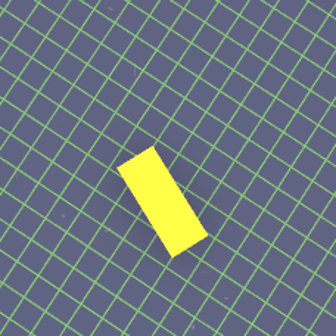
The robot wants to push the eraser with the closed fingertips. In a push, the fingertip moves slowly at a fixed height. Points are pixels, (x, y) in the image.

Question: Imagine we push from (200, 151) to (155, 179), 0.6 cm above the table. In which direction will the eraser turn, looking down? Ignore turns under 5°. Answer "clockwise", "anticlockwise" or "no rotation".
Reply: anticlockwise
